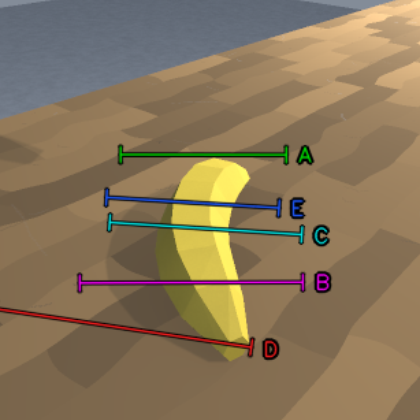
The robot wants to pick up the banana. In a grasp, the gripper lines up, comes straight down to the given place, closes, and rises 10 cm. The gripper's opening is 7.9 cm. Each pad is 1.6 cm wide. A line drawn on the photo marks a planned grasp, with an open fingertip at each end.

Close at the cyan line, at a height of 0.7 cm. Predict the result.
It's held firmly, and lifts cleanly.
